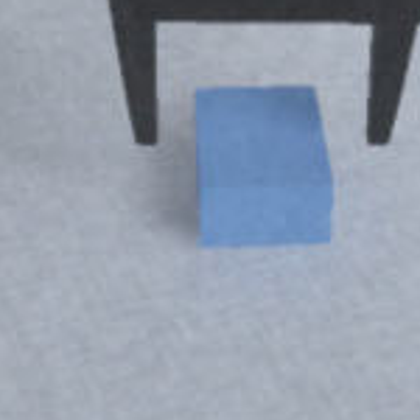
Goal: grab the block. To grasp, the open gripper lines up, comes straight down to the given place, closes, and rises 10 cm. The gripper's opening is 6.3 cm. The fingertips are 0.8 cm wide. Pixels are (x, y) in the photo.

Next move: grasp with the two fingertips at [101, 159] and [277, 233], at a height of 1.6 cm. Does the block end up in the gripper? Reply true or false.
false
